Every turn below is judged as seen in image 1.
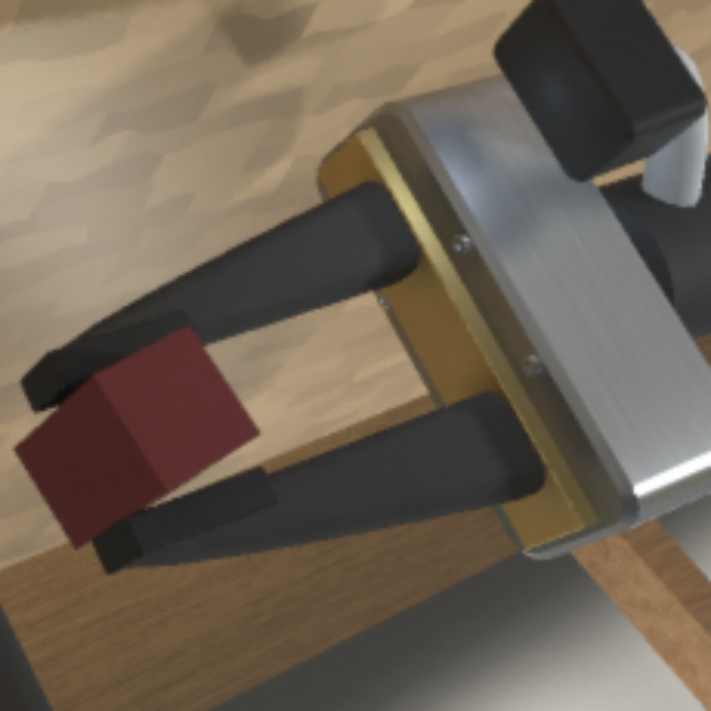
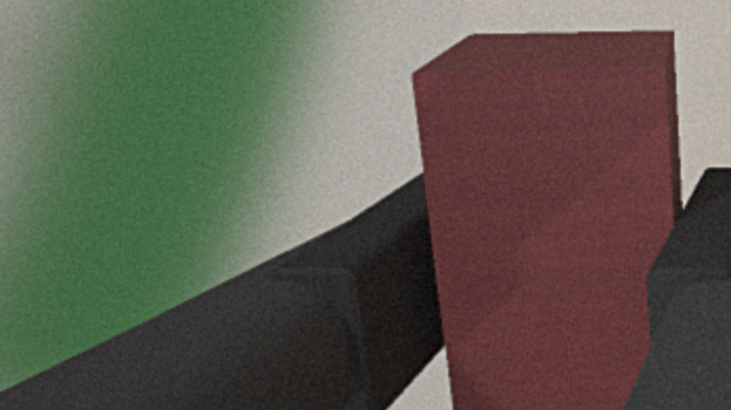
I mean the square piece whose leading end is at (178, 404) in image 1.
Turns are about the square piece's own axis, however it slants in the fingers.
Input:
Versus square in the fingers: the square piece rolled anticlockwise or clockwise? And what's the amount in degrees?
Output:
Anticlockwise, 9 degrees

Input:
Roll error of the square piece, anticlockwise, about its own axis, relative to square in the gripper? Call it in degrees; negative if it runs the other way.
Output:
+9
